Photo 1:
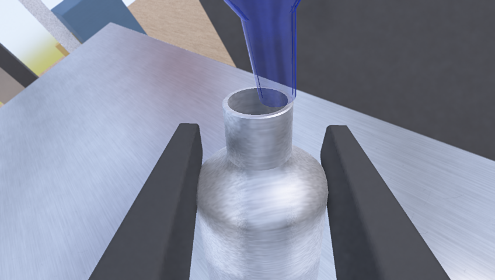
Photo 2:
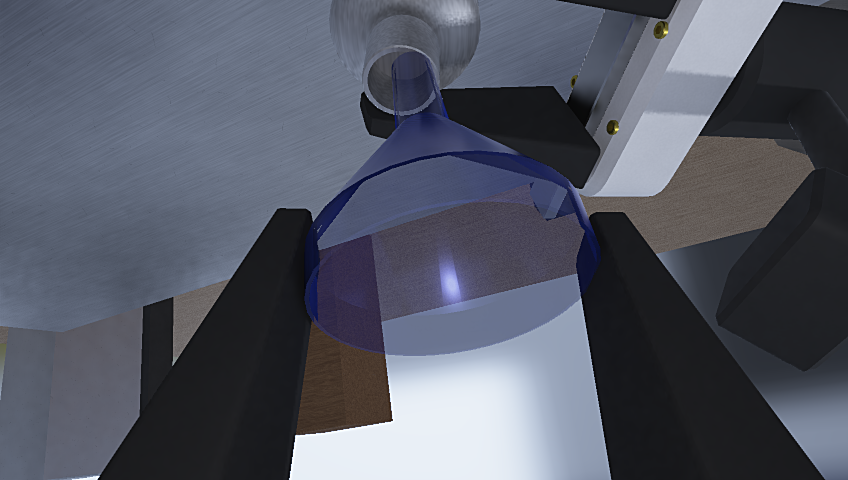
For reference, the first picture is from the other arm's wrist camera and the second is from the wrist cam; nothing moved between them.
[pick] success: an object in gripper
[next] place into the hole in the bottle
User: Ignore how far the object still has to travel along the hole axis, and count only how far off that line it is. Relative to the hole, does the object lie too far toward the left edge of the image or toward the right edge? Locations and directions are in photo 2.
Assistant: It lies too far toward the right edge.
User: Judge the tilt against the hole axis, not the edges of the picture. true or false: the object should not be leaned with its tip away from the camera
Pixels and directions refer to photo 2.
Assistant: false
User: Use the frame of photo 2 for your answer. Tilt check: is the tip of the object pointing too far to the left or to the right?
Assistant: left
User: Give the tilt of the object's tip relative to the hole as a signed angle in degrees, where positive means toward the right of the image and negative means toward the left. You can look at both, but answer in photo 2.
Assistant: -9°
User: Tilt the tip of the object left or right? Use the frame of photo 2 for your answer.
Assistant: Right
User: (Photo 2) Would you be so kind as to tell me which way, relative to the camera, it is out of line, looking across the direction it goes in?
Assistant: Toward the camera
